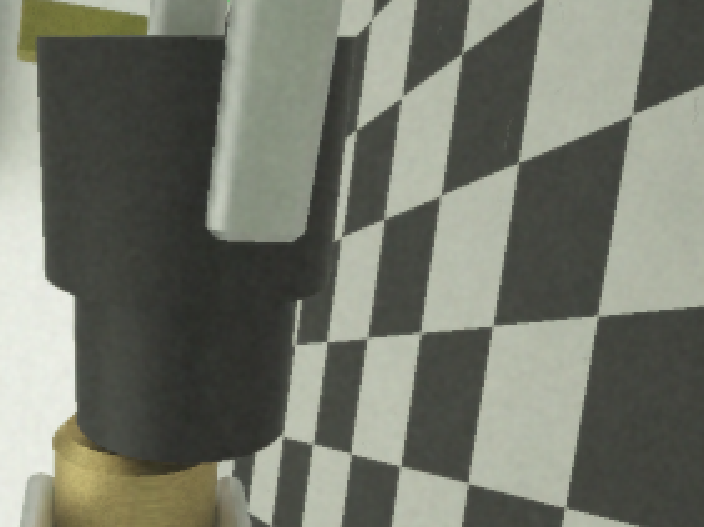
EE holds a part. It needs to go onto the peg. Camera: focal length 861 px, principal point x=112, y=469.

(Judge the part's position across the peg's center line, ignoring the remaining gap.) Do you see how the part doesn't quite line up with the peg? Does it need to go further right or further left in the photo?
It needs to go further left.

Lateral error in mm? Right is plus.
6.3 mm
